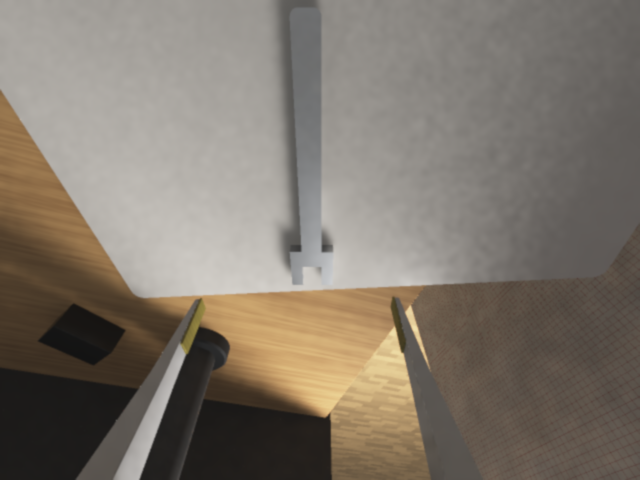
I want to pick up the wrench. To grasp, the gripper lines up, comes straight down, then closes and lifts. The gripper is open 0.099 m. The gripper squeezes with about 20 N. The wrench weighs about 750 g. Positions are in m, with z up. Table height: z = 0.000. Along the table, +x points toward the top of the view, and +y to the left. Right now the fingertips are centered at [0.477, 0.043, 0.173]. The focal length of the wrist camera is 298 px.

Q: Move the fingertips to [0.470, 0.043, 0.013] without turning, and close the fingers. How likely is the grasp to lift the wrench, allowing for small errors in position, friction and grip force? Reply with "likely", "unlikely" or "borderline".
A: borderline

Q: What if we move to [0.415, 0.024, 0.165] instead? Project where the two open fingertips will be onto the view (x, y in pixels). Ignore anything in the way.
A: [256, 356] and [403, 355]

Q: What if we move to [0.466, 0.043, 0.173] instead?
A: [208, 316] and [388, 315]
